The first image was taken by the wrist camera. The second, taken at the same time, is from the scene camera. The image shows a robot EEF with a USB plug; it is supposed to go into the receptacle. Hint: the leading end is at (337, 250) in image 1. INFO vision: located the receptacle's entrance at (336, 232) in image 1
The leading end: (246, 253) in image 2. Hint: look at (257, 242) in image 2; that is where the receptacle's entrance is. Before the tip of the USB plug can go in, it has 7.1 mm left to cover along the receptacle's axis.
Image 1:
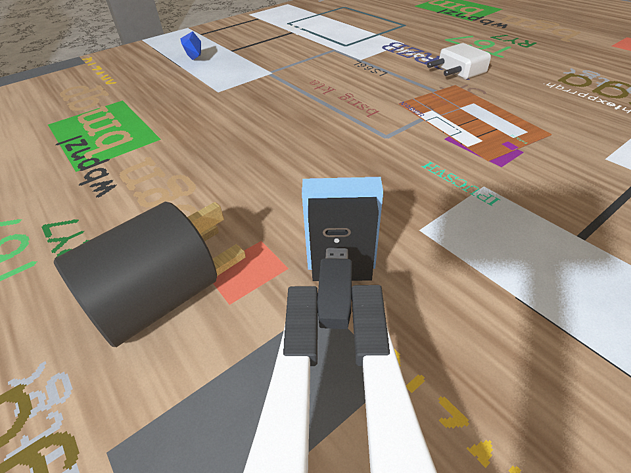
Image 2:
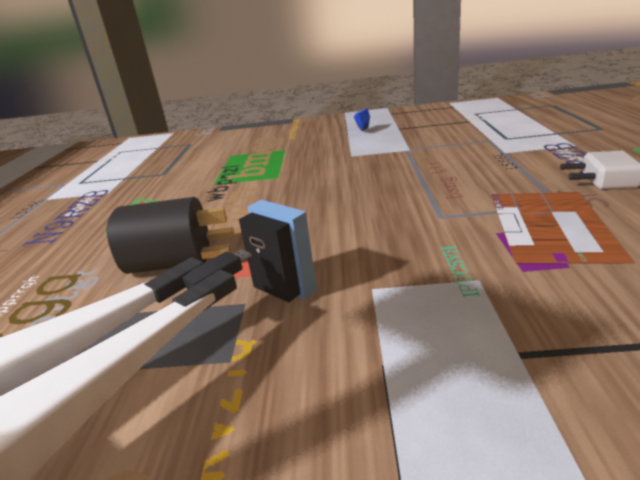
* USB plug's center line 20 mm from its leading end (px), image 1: (334, 294)
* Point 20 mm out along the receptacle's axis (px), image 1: (338, 273)
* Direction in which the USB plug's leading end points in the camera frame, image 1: [0.08, -0.71, 0.70]
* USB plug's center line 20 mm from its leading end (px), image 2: (211, 273)
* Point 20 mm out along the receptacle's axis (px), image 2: (224, 262)
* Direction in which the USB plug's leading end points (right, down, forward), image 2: [0.68, -0.43, 0.59]
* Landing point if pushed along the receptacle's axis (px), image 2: (257, 246)
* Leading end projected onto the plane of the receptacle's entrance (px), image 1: (336, 236)
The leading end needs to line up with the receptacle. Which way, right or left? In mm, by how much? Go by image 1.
0 mm
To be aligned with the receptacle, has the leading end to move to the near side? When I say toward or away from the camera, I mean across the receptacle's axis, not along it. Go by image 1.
Yes
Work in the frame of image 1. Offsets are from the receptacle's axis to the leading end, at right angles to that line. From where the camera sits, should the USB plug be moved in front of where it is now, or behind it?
in front
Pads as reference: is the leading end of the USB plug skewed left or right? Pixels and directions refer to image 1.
Right
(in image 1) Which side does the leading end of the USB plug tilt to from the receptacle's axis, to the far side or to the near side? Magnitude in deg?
1° to the near side
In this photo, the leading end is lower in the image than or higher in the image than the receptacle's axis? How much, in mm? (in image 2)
2 mm lower
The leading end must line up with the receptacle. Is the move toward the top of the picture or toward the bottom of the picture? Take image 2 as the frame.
Up
